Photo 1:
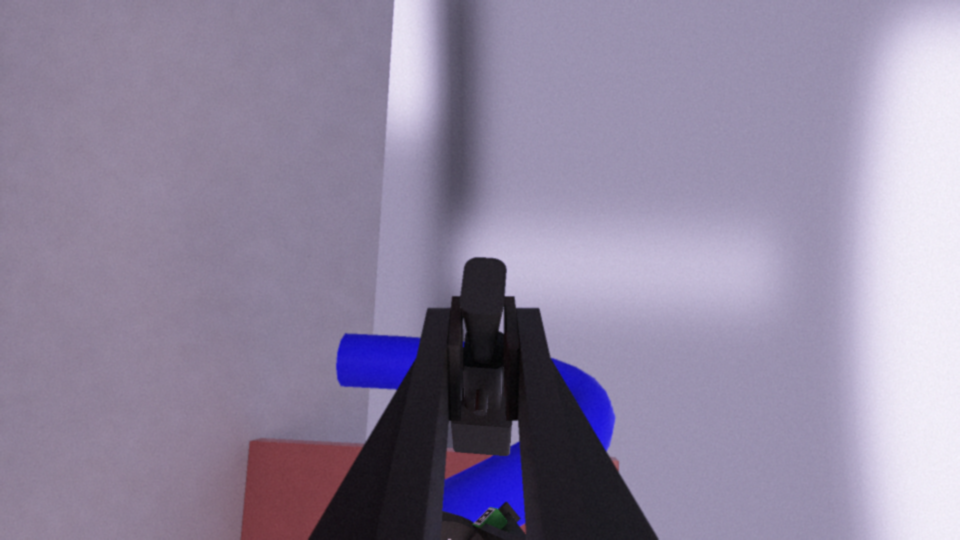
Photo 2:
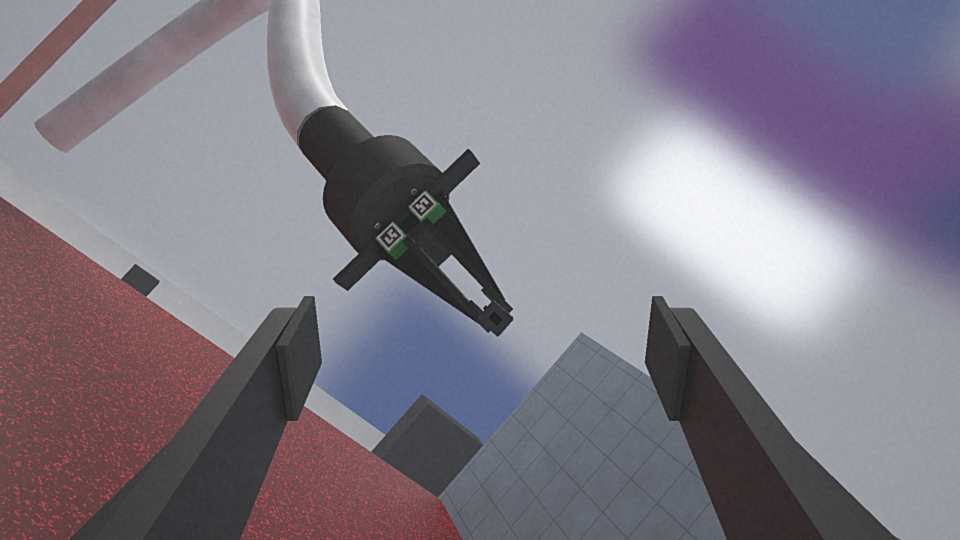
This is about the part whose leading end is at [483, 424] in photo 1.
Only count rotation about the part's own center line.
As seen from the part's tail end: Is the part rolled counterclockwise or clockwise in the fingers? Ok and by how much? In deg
5° clockwise
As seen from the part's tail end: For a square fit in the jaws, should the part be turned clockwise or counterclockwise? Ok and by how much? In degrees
5° counterclockwise
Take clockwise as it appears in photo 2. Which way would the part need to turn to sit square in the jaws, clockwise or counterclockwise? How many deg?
5° clockwise
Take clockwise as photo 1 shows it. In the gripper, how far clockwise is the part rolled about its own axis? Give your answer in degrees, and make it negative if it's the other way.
5
